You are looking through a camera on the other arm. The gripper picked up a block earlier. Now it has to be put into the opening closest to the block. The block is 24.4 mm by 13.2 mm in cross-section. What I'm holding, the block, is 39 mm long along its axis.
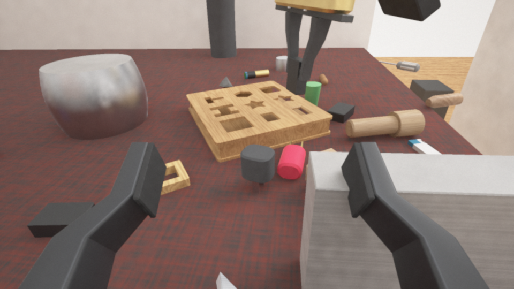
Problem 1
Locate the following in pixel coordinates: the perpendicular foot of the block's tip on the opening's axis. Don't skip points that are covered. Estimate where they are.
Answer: (302, 90)

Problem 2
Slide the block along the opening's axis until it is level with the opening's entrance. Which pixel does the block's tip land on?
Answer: (294, 111)

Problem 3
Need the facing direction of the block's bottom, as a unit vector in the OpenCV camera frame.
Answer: [-0.04, 0.87, 0.49]

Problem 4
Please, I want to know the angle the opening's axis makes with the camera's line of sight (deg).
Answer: 67

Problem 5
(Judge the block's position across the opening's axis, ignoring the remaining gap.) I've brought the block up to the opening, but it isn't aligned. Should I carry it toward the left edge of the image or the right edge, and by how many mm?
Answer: The right edge, 8.6 mm

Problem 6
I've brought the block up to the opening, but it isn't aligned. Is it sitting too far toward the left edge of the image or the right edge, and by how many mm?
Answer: The left edge, 8.6 mm

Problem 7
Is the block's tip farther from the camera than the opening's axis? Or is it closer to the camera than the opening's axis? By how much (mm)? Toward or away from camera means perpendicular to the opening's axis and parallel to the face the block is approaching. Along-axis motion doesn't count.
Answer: Unclear from this view: probably between 16.0 mm closer and 2.0 mm closer. I'd look again from closer, or from another side.

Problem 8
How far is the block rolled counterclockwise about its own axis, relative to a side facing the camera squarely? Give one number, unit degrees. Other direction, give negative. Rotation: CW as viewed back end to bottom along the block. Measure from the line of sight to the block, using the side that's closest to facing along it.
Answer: 31

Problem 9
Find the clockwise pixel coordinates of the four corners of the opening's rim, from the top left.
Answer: (291, 107), (300, 105), (311, 112), (301, 114)

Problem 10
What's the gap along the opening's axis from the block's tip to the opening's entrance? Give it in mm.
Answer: 25.9 mm

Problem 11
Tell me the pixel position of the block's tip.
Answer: (295, 92)

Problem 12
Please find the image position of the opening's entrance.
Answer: (301, 110)
